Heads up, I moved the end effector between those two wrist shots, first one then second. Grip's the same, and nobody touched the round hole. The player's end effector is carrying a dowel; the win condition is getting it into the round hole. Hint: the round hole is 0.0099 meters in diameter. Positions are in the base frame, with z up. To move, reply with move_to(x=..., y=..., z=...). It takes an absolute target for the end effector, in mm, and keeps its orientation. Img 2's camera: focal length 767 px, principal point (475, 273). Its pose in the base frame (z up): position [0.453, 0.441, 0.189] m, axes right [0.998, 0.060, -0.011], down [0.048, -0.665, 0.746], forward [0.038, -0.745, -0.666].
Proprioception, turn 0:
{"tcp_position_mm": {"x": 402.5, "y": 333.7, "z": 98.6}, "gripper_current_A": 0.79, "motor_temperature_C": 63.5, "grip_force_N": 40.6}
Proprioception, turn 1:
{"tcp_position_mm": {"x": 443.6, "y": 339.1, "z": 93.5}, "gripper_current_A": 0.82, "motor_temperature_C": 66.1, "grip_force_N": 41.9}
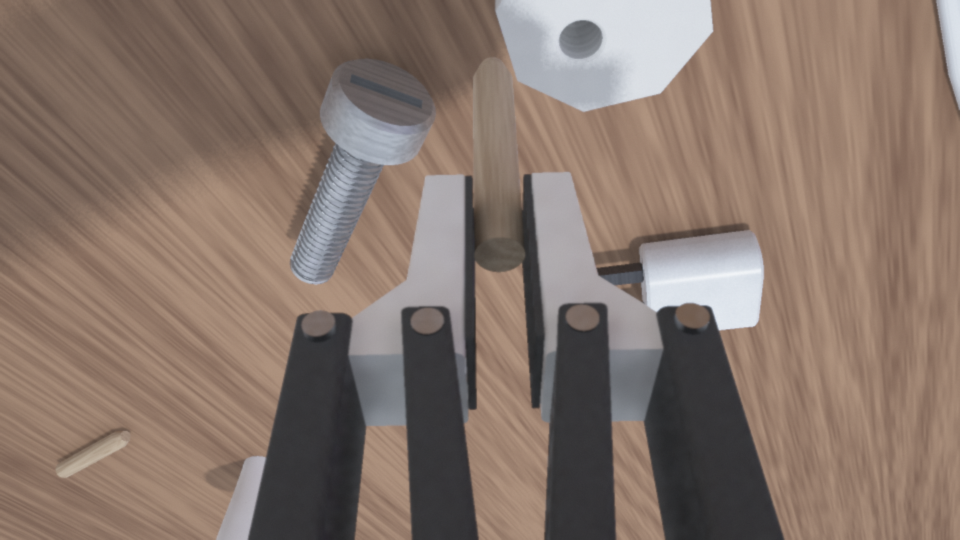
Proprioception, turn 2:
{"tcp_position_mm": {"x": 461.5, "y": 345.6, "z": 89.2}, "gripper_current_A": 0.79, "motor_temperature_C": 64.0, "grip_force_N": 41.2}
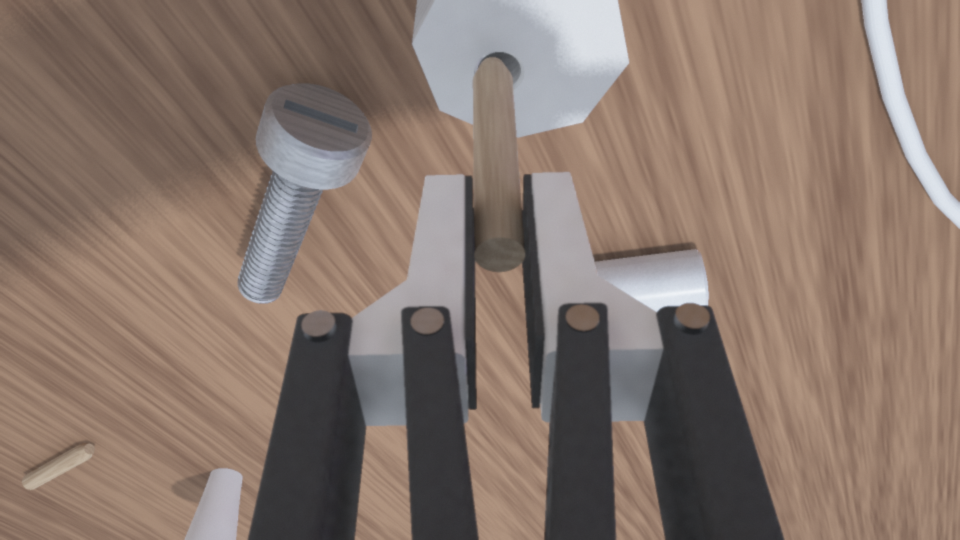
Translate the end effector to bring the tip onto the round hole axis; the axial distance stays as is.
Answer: move_to(x=463.4, y=342.4, z=89.2)
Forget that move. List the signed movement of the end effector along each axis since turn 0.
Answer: {"x": 59.0, "y": 11.9, "z": -9.4}
